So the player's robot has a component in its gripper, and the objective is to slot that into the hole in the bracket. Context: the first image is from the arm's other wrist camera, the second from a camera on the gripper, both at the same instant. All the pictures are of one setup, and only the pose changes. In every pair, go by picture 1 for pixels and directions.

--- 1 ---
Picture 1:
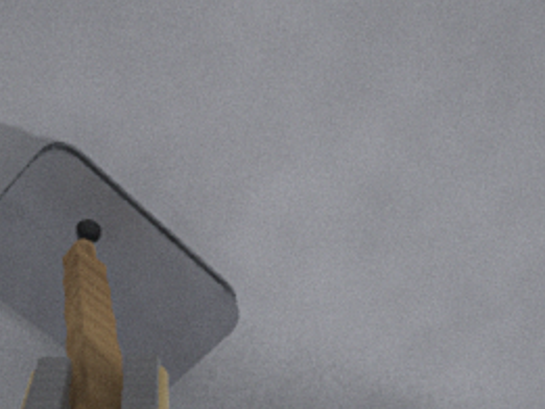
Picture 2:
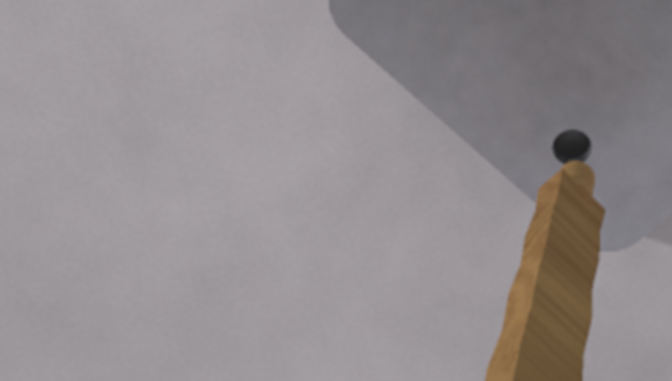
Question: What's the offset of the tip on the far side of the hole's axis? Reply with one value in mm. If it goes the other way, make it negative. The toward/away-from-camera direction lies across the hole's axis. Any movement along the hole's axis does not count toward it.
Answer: 0.4
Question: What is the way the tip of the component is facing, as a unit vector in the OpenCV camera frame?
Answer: [-0.16, -0.48, 0.86]

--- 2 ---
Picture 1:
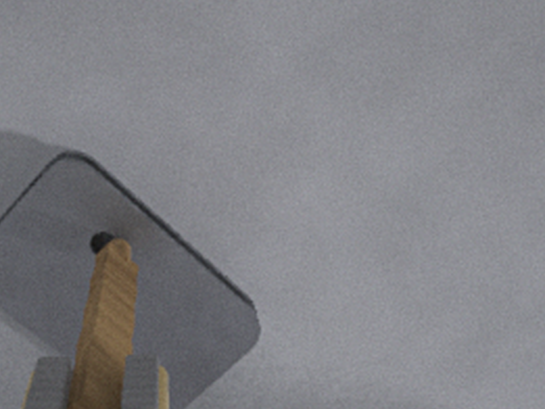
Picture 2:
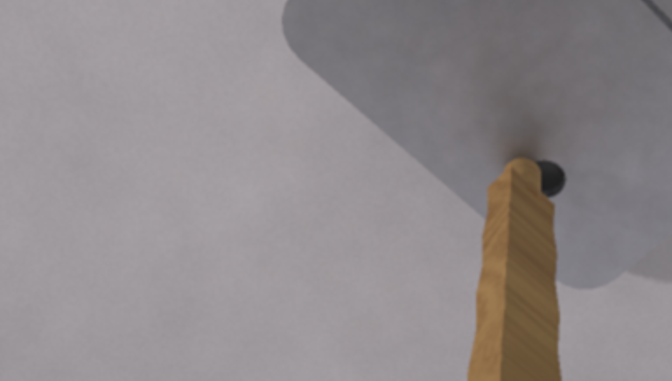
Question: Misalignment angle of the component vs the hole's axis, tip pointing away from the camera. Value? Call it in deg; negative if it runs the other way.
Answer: 0
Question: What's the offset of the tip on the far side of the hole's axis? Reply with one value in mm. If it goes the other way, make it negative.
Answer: 0.6
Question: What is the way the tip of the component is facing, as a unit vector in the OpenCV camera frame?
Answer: [-0.03, -0.49, 0.87]
